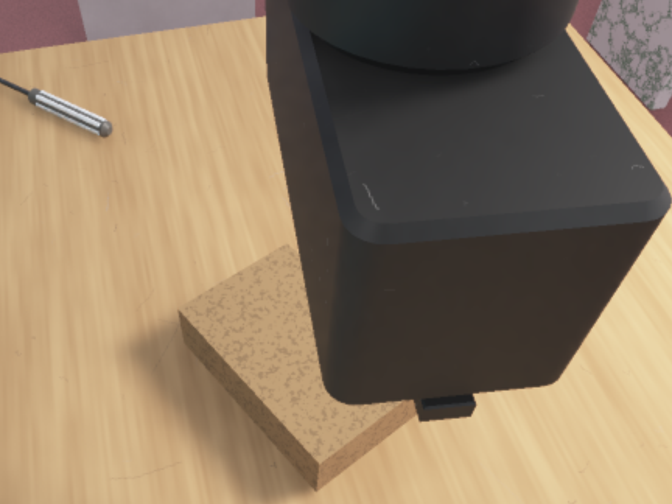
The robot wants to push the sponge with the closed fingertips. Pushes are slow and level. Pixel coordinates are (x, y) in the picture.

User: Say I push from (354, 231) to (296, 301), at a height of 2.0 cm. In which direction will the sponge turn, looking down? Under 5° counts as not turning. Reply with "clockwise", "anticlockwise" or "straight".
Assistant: anticlockwise
